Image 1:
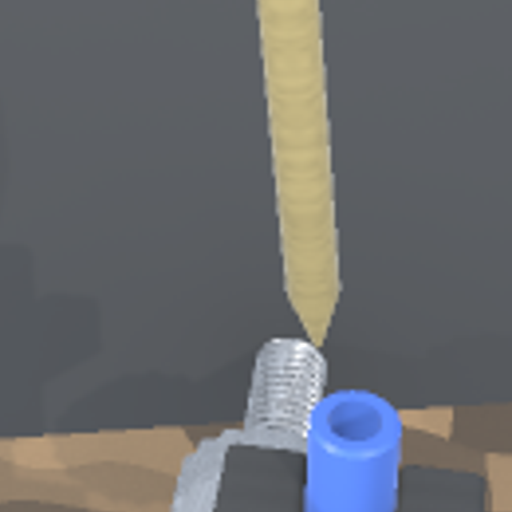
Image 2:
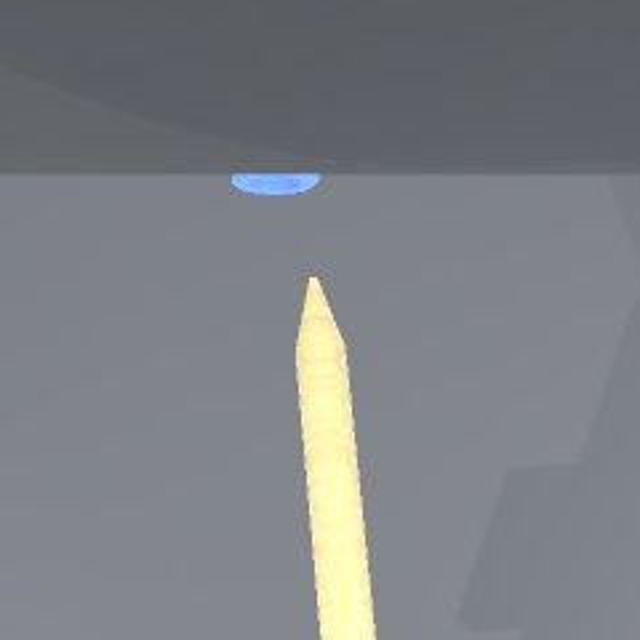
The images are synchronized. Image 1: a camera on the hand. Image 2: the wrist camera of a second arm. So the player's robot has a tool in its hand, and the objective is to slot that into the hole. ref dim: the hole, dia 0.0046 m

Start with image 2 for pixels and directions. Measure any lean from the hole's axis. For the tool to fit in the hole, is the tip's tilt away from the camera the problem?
Yes
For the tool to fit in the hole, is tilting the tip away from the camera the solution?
No
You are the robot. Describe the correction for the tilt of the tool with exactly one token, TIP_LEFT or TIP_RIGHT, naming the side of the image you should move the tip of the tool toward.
TIP_RIGHT
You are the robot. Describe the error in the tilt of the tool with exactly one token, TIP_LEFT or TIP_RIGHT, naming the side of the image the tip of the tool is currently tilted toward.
TIP_LEFT
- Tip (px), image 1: (317, 344)
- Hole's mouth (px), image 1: (355, 420)
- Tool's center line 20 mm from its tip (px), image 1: (301, 152)
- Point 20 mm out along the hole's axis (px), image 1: (365, 231)
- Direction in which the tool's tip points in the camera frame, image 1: [0.10, 0.81, 0.58]
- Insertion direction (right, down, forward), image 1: [0.01, 0.85, 0.53]
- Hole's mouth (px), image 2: (275, 184)
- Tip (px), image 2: (313, 277)
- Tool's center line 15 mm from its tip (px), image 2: (330, 455)
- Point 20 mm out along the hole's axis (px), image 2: (275, 415)
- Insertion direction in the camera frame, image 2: [0.00, -0.97, 0.24]
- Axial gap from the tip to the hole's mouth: 8.4 mm
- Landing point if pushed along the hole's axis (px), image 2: (312, 182)
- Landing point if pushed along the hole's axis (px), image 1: (315, 420)
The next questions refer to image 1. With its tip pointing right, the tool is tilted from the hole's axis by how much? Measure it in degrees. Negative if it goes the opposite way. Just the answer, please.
5
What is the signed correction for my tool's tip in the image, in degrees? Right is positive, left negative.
-5°
